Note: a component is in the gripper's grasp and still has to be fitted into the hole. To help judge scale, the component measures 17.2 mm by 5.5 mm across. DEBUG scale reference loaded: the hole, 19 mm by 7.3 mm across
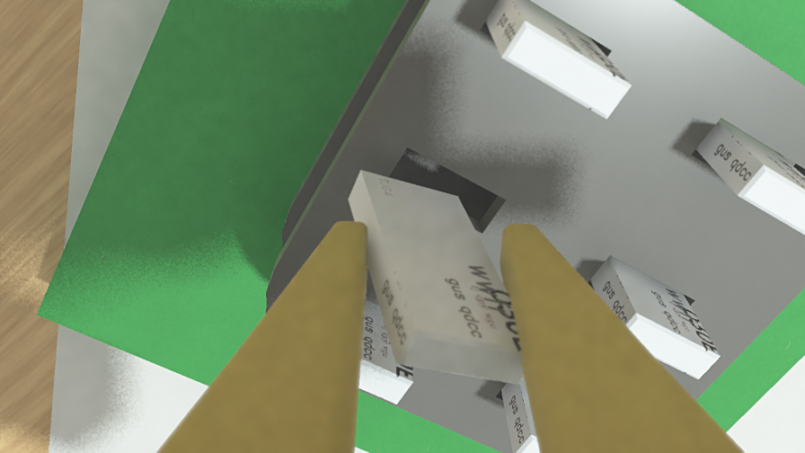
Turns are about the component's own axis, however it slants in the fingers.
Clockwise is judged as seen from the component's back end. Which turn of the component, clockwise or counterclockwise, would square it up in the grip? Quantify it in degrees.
Counterclockwise, 22.2 degrees
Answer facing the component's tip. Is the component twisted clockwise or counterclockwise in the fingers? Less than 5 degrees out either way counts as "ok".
Counterclockwise
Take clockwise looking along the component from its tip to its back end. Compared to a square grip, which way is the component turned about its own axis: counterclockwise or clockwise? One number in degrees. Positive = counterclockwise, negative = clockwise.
22.2
